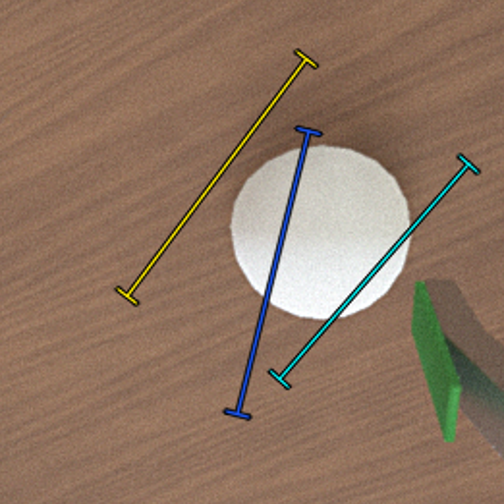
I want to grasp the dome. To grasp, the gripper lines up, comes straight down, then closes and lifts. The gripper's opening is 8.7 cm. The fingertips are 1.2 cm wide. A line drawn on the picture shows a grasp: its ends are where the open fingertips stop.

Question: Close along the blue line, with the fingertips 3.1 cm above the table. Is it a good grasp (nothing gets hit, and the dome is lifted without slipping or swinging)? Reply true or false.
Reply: false
